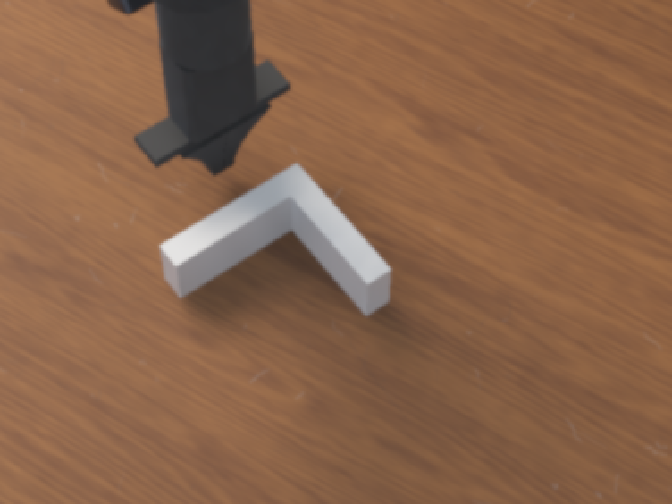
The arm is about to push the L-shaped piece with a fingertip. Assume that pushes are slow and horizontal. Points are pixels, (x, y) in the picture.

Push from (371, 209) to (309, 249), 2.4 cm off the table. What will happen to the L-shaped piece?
It slides, and turns clockwise by about 15° (seen from above).
